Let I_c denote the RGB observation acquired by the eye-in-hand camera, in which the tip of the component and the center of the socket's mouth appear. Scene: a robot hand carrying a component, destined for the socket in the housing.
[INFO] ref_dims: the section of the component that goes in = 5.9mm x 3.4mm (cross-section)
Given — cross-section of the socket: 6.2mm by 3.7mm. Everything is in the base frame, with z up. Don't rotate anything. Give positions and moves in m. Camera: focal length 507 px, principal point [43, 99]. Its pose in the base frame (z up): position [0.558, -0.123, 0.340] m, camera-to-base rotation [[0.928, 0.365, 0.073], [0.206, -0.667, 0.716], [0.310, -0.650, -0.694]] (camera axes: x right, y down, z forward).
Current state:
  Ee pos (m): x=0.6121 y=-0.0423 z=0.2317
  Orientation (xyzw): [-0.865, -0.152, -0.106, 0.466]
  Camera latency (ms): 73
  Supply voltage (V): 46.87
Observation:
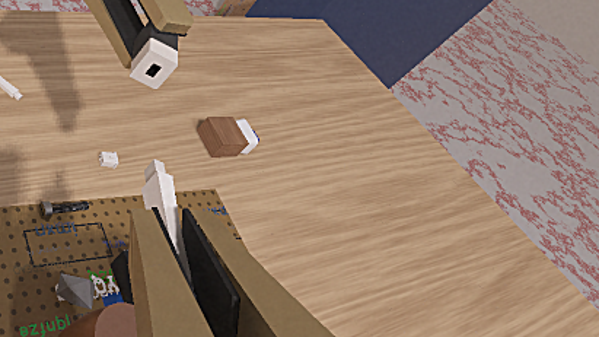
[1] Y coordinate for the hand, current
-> -0.0423 m

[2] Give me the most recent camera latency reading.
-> 73 ms
